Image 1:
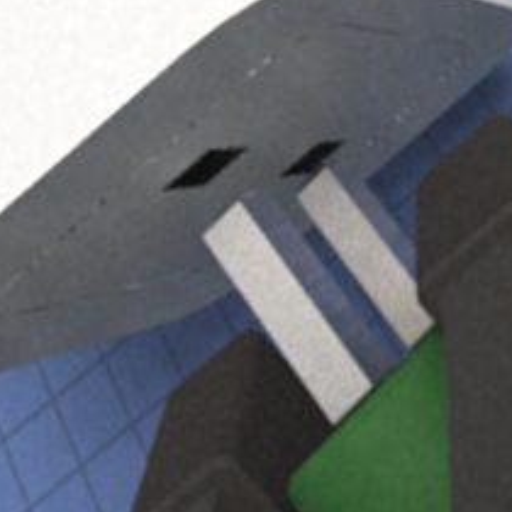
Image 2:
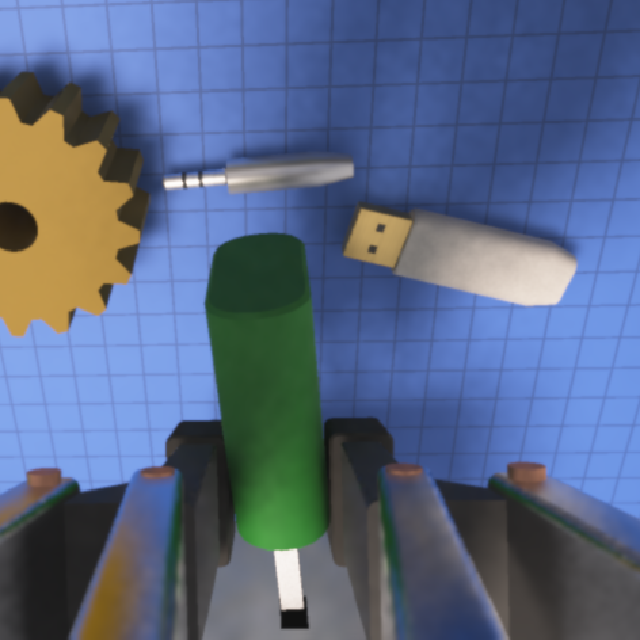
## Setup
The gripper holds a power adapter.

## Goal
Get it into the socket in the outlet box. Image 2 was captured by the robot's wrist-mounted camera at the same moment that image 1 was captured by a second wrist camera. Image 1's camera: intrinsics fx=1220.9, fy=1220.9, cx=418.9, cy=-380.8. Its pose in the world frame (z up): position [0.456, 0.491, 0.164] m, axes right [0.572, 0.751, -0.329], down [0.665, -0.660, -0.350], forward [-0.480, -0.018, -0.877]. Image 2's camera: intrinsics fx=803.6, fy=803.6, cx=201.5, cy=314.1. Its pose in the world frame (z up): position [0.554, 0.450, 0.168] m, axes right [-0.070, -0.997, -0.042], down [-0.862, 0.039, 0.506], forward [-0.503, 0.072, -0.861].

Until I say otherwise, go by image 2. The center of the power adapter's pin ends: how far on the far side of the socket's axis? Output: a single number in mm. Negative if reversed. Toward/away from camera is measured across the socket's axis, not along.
0
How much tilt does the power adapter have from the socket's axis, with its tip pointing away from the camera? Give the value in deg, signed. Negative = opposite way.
-6
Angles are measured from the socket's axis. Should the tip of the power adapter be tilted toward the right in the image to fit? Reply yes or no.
no
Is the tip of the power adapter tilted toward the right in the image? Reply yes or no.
yes
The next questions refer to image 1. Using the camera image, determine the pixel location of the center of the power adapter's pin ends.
(279, 188)
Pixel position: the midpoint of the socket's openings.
(264, 163)
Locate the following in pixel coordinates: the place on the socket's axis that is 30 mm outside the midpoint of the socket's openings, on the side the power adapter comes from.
(456, 493)
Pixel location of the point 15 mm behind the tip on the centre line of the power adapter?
(386, 333)
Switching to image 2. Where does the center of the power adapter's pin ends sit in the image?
(290, 558)
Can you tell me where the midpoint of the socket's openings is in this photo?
(290, 567)
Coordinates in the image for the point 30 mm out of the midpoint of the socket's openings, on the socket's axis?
(288, 451)
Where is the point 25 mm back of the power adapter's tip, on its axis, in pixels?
(278, 453)
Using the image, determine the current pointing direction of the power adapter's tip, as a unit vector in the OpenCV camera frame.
[0.13, 0.91, 0.40]
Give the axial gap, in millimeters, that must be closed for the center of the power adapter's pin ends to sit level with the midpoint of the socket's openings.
3 mm
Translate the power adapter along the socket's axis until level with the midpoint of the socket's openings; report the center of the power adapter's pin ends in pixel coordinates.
(290, 567)
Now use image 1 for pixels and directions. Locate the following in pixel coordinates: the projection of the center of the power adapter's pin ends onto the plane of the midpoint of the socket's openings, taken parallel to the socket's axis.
(264, 163)
